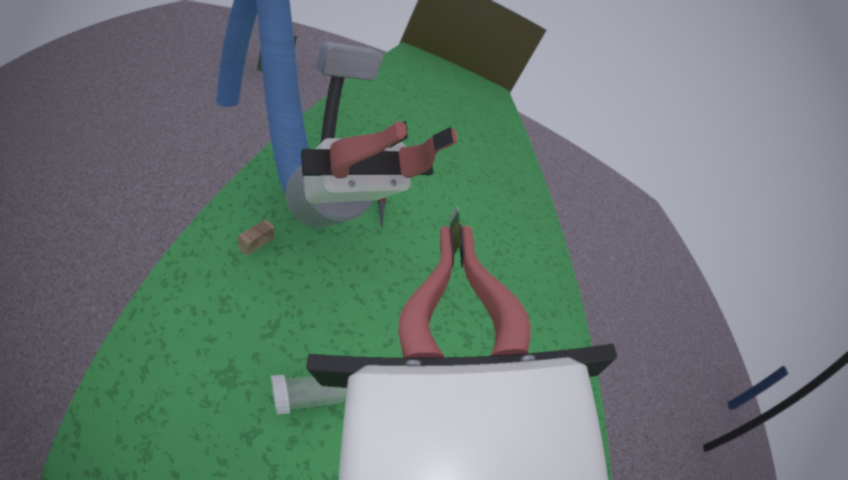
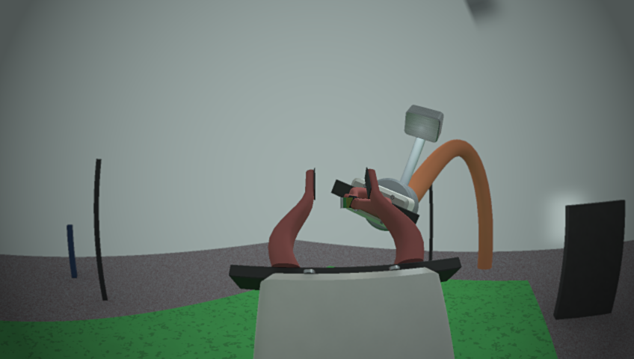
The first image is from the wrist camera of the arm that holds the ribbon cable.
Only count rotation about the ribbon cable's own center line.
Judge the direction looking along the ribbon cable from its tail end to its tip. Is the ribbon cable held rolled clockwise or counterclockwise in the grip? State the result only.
clockwise
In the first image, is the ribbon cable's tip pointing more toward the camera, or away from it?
away
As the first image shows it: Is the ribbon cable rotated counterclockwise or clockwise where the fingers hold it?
clockwise
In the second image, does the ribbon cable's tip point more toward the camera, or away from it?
toward
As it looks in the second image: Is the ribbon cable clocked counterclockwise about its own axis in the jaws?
yes
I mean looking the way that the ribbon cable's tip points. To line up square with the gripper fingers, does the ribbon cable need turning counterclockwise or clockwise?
counterclockwise
